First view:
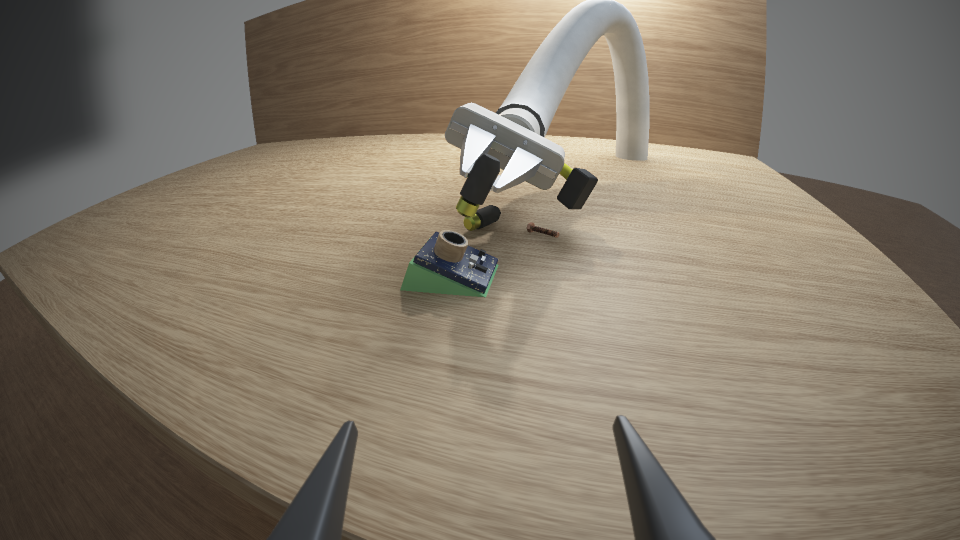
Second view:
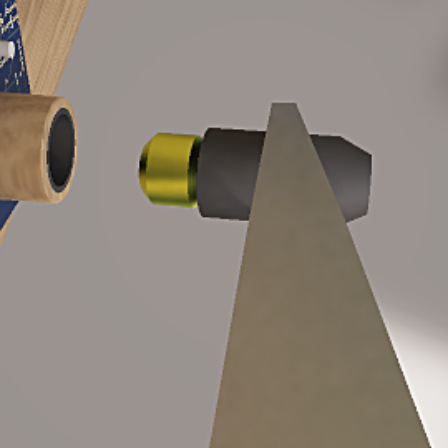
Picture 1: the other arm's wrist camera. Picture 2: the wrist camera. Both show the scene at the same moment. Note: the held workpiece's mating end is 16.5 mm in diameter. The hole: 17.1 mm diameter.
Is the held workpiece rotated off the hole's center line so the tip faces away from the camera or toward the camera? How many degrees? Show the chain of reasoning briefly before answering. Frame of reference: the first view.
If it were straight, the held workpiece would be seen about 67° from end-on
It's seen about 73° from end-on
Its back end leans 73 - 67 = 6° away from the camera, so its tip points toward the camera
Answer: Toward, 6°

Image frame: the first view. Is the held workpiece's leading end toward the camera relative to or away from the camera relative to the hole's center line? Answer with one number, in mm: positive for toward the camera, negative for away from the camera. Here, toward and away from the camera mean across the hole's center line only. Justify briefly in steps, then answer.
The first view: tip at (463, 213), hole at (454, 238)
The second view: tip at (147, 167), hole at (61, 150)
Let g be the gap along the axis, d the offset away from the first view's camera, and s the offset to the right in the first view
s ≈ 0.3 mm
In the first view it looks 20.4 mm out along the axis: 0.9 g + 0.44 d = 20.4
In the second view it looks 18.6 mm out along the axis: 0.95 g - 0.24 d - 0.2 s = 18.6
Solving: g = 20.7 mm, d = 4.1 mm
Answer: -4.1
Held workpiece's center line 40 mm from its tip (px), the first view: (486, 168)
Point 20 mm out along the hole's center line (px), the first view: (462, 216)
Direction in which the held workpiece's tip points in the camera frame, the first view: [-0.44, 0.81, 0.39]
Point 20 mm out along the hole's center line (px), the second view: (147, 157)
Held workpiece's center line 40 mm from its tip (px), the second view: (323, 181)
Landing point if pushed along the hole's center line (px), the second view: (56, 160)
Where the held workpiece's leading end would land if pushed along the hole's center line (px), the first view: (455, 236)

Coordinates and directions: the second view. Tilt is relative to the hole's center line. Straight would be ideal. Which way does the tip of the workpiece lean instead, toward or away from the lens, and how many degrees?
Away from the lens, 8°

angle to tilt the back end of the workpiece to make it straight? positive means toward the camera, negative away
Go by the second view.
-8°

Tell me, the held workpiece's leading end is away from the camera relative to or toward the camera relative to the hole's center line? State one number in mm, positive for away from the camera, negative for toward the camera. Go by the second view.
-3.4
